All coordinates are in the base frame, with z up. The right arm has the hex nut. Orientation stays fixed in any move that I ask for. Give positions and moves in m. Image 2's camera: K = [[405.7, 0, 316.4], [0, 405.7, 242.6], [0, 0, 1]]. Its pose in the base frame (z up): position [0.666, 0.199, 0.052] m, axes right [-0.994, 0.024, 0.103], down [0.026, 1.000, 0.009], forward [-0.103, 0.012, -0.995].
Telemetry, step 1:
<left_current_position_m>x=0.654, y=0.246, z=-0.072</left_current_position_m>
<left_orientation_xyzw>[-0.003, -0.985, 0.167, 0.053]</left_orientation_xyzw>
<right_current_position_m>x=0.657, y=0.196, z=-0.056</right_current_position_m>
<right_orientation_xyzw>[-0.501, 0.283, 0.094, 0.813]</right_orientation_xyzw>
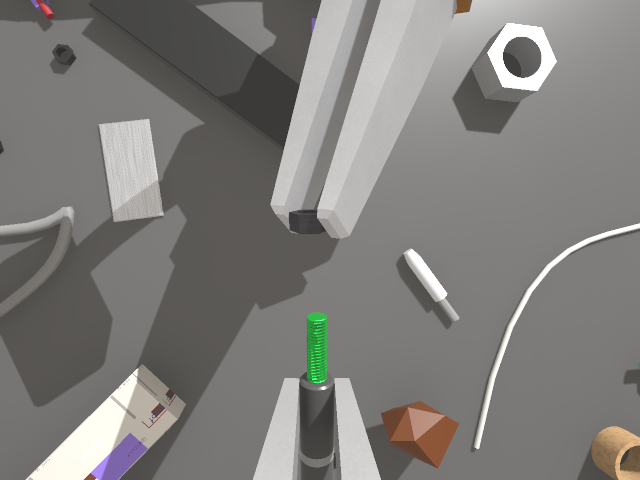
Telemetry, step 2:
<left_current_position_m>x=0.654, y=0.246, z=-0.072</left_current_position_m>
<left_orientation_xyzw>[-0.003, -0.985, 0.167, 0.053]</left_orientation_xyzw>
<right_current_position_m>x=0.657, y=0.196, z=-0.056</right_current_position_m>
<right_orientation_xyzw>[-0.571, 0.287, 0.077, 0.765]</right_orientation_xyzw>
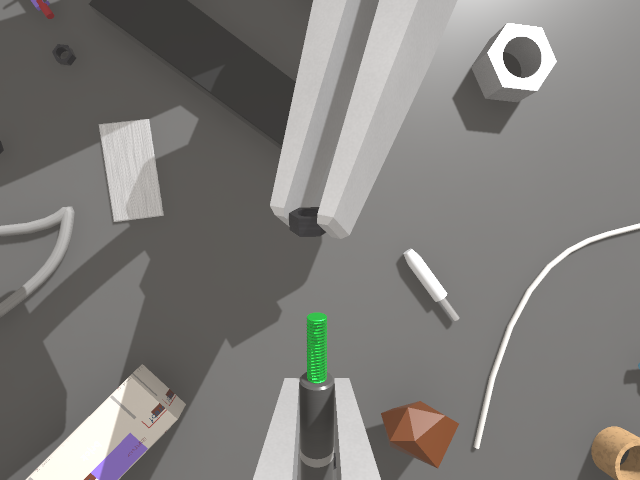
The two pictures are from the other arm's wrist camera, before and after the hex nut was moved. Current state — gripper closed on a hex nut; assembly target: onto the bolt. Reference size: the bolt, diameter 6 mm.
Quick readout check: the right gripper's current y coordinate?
0.196 m

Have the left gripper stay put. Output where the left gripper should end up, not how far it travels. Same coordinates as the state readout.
x=0.654, y=0.246, z=-0.072
